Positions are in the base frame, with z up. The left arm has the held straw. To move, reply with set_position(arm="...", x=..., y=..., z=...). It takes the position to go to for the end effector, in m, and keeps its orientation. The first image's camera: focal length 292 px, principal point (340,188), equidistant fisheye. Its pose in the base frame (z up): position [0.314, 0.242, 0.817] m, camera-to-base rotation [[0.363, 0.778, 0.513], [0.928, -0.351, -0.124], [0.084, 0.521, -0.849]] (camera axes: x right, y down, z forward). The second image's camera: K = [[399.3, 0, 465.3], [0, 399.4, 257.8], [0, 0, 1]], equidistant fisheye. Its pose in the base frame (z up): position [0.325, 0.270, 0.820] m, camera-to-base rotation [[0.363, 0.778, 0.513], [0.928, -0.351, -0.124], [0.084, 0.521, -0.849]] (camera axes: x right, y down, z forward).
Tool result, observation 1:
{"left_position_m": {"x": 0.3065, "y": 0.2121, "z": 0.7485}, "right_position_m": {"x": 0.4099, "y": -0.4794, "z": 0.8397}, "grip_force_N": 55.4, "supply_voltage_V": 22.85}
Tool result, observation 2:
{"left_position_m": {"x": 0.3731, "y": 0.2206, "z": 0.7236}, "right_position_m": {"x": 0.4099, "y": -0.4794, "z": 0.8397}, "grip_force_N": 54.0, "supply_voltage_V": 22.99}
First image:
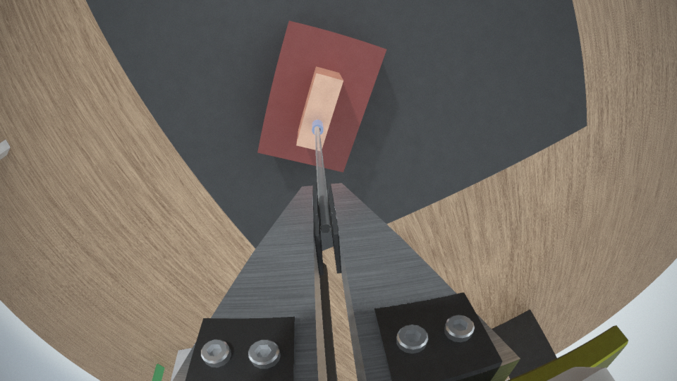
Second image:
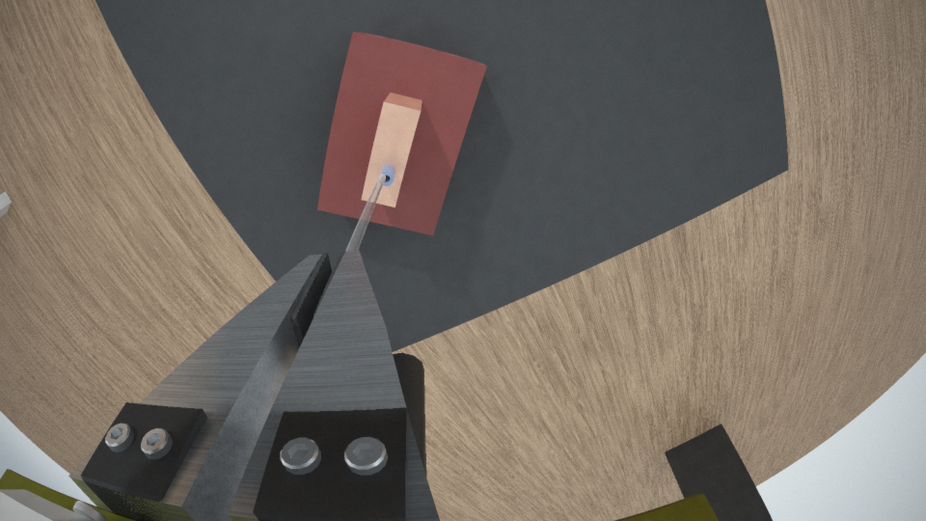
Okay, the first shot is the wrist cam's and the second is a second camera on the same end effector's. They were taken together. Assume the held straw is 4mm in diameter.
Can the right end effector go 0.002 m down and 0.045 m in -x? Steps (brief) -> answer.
Now at {"x": 0.4099, "y": -0.4794, "z": 0.8397}
Move by {"x": -0.0450, "y": 0.0000, "z": -0.0020}
x: 0.4099 - 0.0450 = 0.3649
y: -0.4794 + 0.0000 = -0.4794
z: 0.8397 - 0.0020 = 0.8377
So: set_position(arm="right", x=0.3649, y=-0.4794, z=0.8377)
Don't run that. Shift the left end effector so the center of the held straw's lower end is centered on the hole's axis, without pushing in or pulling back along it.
set_position(arm="left", x=0.3783, y=0.2191, z=0.7236)
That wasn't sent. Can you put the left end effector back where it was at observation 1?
set_position(arm="left", x=0.3065, y=0.2121, z=0.7485)
